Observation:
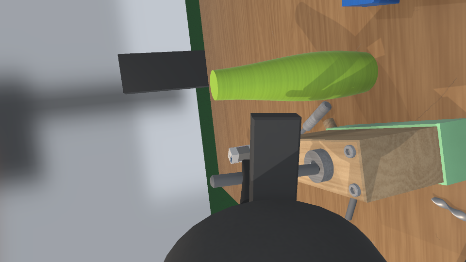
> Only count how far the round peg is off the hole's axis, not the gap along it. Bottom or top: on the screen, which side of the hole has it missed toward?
bottom

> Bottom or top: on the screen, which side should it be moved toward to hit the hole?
top

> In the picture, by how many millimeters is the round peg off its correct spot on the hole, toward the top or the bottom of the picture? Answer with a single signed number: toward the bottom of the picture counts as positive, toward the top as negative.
+1.5 mm

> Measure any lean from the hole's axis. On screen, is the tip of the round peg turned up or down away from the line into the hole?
down

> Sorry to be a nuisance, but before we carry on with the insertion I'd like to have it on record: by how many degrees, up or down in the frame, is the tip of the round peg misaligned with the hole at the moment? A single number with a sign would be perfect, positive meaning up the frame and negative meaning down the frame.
-4°

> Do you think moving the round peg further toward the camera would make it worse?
Yes
